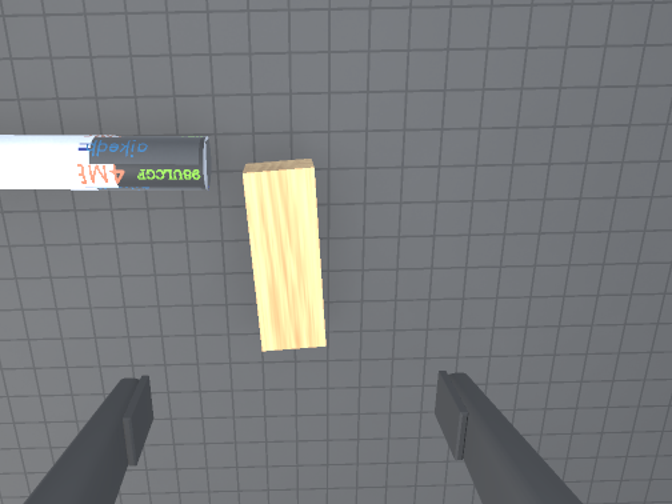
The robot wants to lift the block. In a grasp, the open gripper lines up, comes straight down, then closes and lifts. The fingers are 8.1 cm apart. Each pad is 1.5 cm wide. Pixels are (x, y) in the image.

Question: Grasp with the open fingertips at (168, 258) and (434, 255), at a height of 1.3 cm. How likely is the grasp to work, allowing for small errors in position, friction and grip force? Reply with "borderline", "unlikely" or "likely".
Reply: borderline
